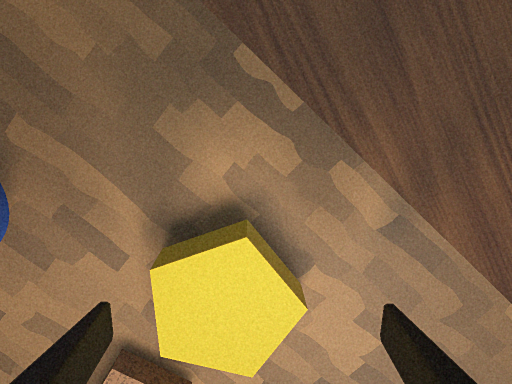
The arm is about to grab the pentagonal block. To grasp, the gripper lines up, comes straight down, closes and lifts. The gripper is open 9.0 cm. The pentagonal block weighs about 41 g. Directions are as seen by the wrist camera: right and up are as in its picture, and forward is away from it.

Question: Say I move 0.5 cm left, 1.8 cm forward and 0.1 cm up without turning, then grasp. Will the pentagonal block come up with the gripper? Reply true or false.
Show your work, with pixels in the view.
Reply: Open fingertips: (117, 298) and (352, 300)
Their height above the table: 1.5 cm
Way in: clear.
The fingers overlap it by 0.3 cm from their tips.
Width at the pads: 5.7 cm
Once gripped, the pads press on it head-on.
Weight: about 41 g
Center of mass: (225, 298), 0.4 cm horizontally from the middle of where it's gripped
The pads can hold that.
Answer: true
